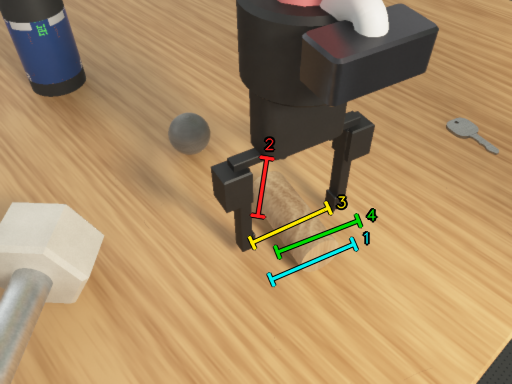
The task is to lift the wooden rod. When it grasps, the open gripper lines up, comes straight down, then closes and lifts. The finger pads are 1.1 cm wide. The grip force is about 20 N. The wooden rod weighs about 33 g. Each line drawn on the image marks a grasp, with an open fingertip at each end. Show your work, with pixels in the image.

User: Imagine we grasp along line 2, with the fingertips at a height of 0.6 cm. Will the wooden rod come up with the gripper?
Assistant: Open fingertips: (257, 216) and (266, 158)
Way in: a finger hits the wooden rod at (264, 201).
Answer: No
